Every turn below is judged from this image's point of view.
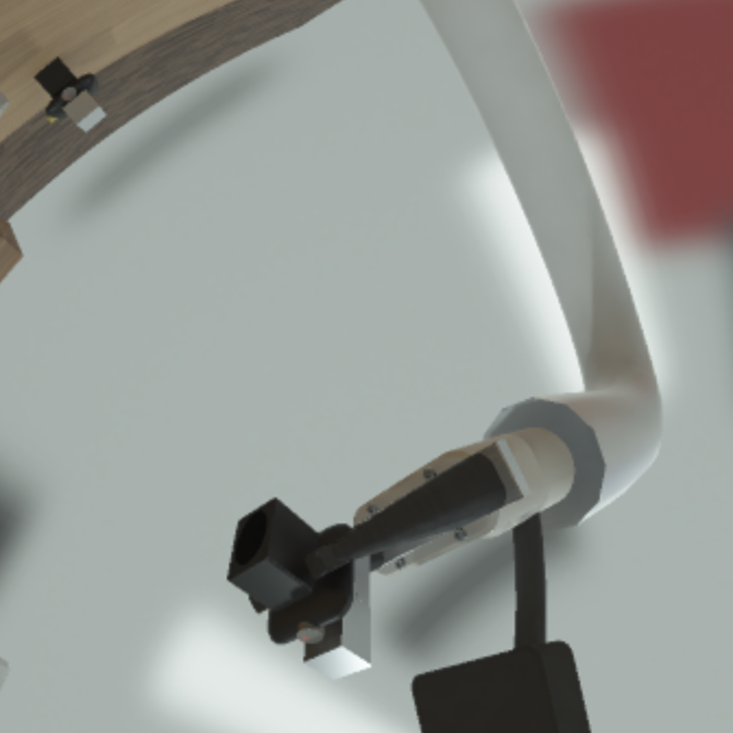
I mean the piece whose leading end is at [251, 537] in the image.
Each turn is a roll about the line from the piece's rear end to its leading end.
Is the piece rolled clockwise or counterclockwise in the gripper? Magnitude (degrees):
counterclockwise, 15°

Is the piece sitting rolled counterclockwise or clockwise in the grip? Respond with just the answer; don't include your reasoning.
counterclockwise
